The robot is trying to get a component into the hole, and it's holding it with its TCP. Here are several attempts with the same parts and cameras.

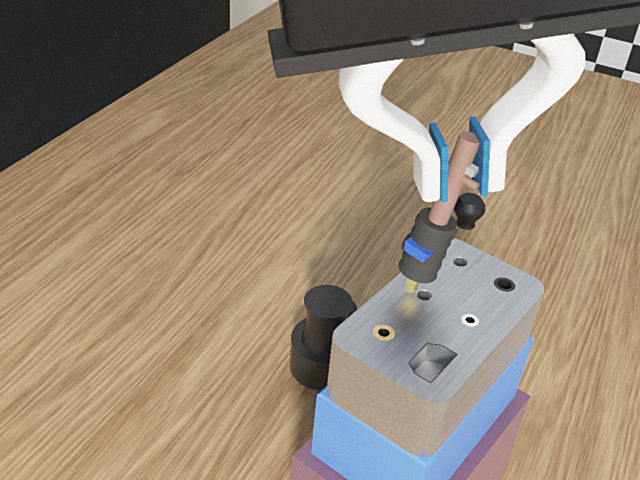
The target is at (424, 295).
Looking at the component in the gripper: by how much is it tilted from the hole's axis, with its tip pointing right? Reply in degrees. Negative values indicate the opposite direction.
-9

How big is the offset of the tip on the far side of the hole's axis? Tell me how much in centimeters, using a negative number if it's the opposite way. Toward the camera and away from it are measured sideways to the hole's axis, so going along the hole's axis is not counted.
0.01

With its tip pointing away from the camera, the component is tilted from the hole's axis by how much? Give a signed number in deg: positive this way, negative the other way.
-3

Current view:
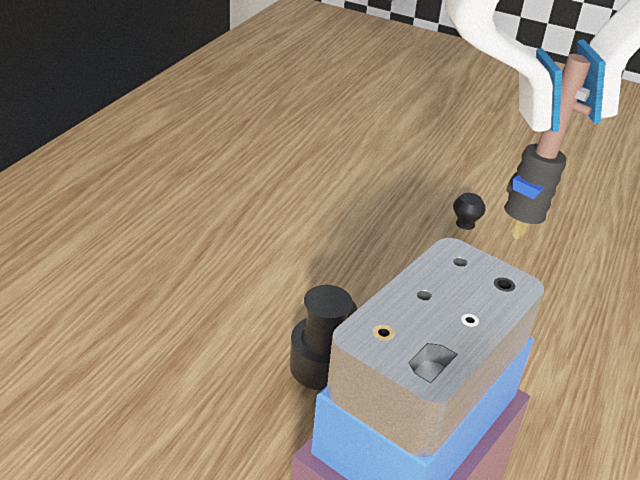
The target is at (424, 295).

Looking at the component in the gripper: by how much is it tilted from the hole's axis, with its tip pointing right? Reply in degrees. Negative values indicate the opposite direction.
-4

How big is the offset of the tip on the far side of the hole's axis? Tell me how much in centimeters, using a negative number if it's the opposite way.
1.35

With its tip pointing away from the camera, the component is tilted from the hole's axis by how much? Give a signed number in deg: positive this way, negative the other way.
-5

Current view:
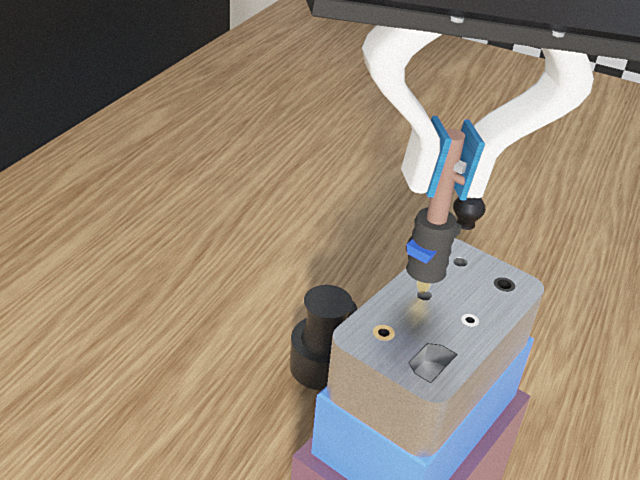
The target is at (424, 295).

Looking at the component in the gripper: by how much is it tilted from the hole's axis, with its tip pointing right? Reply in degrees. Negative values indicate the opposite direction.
0

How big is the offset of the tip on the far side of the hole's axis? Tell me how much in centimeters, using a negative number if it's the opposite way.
0.04

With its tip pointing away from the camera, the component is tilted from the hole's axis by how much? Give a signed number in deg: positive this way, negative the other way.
0

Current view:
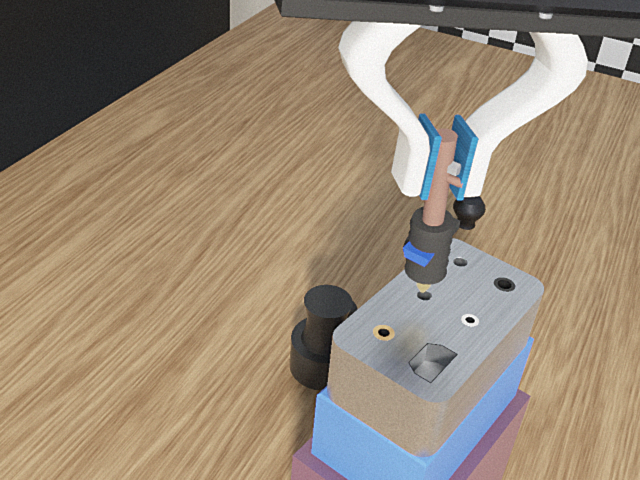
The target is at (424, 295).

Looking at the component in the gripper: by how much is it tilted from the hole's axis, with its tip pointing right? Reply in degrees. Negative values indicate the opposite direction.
2

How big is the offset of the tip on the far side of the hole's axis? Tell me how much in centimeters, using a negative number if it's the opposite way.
-0.83

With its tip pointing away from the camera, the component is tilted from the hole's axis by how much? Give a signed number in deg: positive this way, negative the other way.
5

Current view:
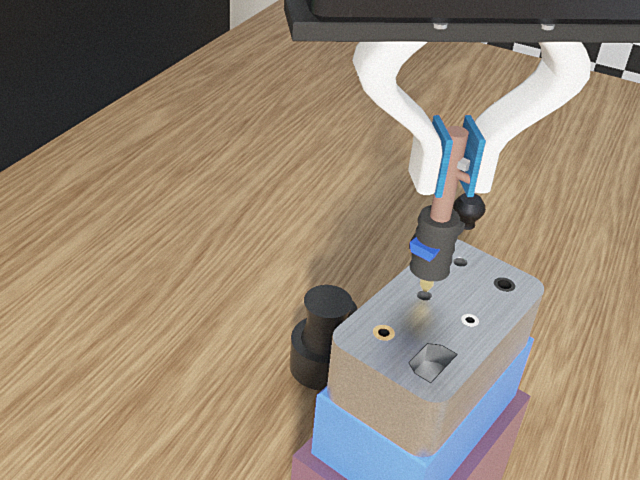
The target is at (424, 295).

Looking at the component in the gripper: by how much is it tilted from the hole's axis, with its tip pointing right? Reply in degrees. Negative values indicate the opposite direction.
0

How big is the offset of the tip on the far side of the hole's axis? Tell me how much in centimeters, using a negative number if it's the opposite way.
0.00

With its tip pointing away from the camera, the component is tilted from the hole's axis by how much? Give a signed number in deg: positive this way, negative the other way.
0

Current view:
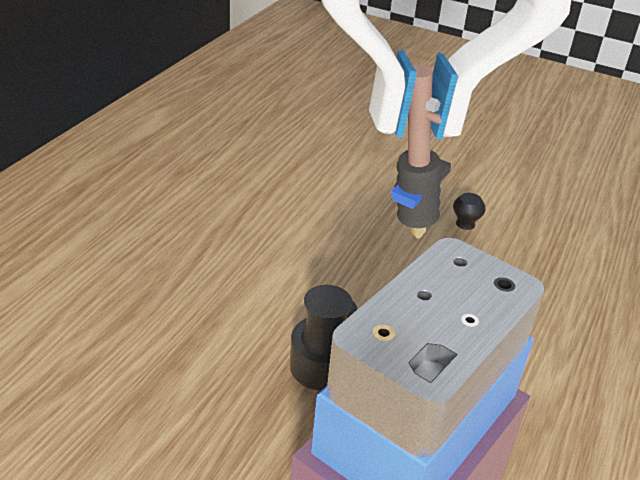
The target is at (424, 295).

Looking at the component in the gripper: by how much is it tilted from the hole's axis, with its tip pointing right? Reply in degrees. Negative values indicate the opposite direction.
7

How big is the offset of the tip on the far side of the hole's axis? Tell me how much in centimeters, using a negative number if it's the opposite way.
0.26

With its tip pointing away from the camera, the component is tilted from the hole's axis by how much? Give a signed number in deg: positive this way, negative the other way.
7

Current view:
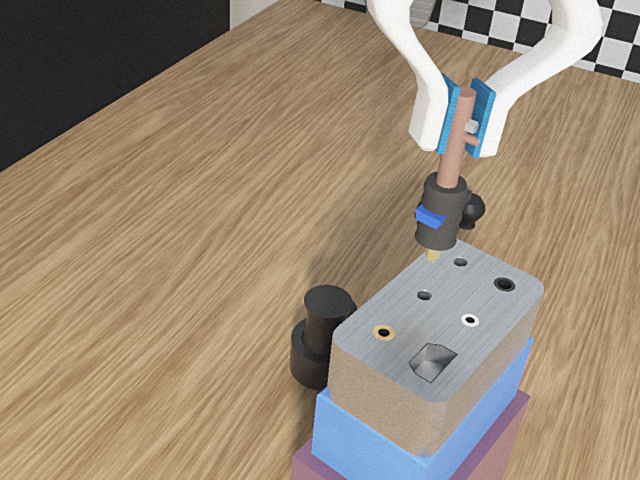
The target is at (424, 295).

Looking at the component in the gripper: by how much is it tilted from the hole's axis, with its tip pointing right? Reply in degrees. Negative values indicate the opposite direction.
0

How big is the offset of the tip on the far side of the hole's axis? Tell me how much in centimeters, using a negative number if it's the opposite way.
0.01

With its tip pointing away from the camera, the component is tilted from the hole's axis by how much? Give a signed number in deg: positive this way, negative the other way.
0

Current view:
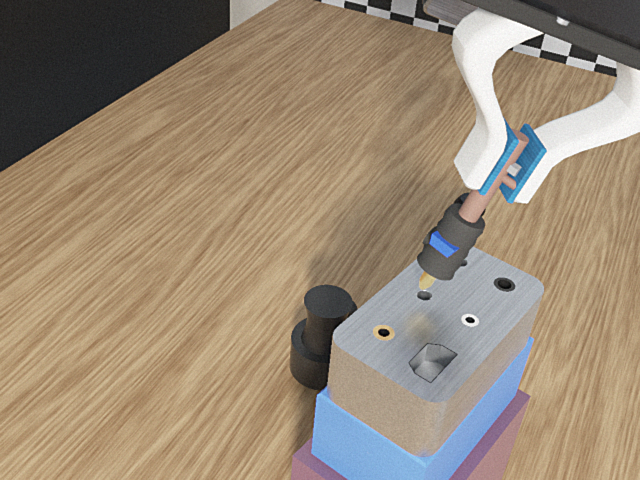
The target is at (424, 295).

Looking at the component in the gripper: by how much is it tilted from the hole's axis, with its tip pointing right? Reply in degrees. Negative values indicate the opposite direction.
-18

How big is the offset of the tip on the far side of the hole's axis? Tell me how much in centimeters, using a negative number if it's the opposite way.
-0.41

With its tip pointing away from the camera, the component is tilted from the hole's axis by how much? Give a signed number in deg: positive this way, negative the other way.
-7
